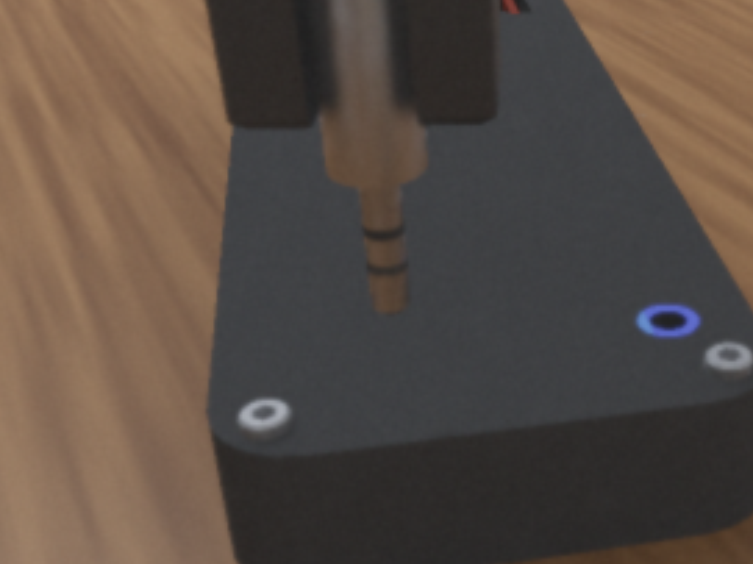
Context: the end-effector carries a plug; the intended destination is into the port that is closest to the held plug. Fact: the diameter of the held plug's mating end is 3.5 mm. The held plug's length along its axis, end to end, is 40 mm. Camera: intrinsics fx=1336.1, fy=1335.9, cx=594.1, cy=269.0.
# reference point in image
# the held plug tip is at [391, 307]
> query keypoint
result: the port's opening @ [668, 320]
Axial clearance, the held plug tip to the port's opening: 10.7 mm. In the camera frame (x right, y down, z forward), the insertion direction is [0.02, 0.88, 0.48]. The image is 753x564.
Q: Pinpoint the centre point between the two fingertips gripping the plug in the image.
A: [371, 109]

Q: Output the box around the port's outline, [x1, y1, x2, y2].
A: [649, 311, 687, 330]

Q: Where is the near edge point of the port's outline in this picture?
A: [670, 330]

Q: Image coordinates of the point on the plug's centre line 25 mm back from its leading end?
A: [365, 41]

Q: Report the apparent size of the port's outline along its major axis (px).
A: 39 px

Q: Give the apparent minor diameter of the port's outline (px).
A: 20 px

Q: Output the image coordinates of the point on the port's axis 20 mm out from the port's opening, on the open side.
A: [670, 141]

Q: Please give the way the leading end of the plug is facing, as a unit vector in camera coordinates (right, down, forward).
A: [0.01, 0.87, 0.50]

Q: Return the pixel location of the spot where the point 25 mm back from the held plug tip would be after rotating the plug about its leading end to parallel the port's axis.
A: [364, 39]

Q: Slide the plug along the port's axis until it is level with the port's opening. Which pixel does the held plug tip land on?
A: [401, 406]

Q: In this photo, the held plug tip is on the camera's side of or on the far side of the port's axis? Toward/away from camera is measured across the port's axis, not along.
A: Camera's side

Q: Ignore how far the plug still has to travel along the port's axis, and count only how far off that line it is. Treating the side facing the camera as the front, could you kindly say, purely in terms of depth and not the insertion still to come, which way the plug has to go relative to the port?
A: Toward the back

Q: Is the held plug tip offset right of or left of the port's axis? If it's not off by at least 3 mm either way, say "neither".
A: Left

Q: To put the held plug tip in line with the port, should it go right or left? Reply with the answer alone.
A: Right

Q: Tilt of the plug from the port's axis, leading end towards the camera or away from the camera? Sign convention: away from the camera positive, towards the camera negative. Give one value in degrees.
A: 1
